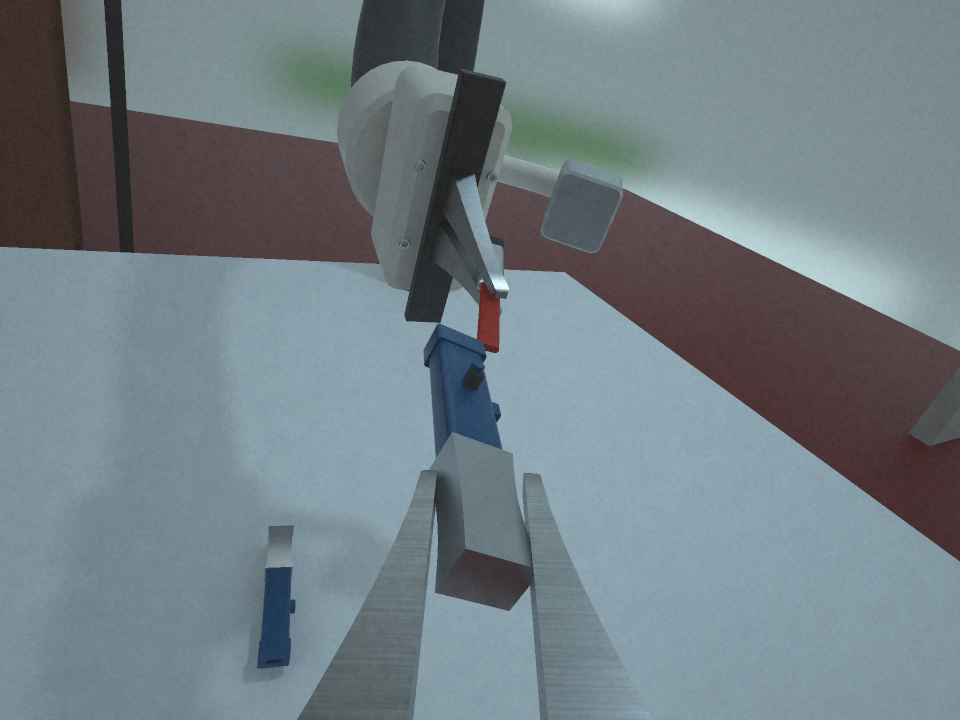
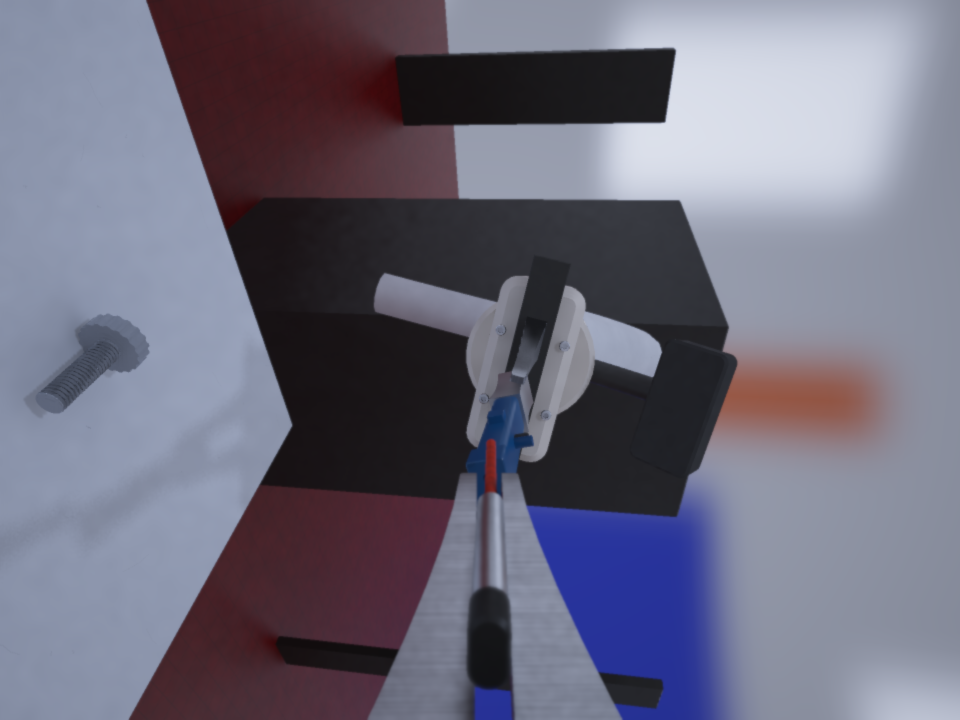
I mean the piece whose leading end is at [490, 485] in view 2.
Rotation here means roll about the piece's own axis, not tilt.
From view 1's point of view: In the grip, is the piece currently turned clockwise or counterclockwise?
clockwise
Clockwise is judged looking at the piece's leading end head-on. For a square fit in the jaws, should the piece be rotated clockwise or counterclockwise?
clockwise
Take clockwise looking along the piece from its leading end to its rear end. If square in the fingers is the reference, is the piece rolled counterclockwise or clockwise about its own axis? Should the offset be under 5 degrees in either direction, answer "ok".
counterclockwise
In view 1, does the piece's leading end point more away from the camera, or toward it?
away
